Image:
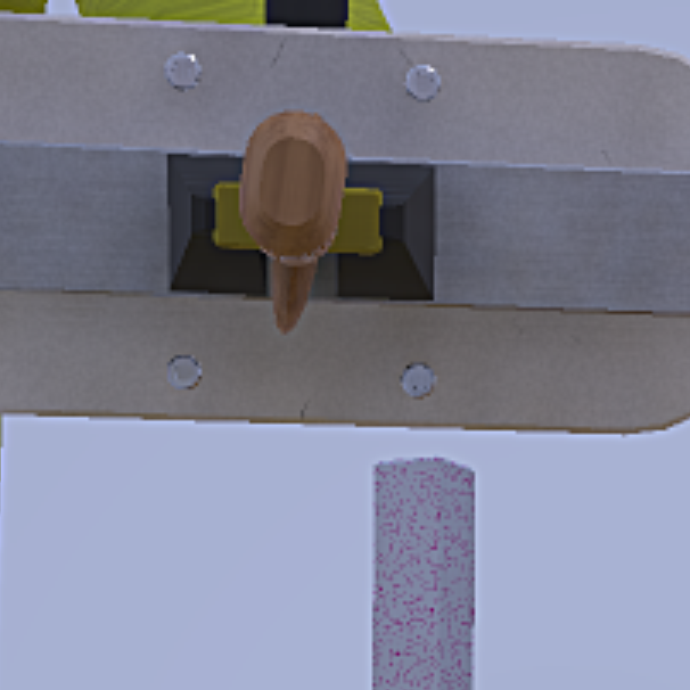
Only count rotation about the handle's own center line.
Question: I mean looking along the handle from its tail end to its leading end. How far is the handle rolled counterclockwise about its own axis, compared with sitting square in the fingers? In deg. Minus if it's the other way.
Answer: 8
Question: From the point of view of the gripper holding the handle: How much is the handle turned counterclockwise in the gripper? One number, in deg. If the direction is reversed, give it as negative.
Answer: 8
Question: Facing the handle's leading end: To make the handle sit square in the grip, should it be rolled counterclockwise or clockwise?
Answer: Counterclockwise
